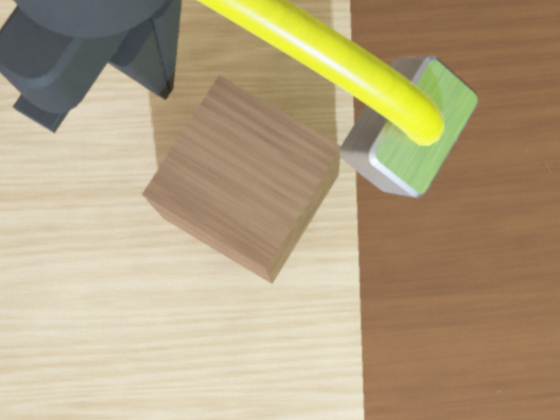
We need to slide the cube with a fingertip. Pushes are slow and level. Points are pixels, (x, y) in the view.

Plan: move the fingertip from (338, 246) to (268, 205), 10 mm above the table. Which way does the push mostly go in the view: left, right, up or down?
left

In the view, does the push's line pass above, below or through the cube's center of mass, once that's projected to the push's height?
Through it

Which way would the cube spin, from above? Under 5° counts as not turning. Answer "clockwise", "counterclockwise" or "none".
none
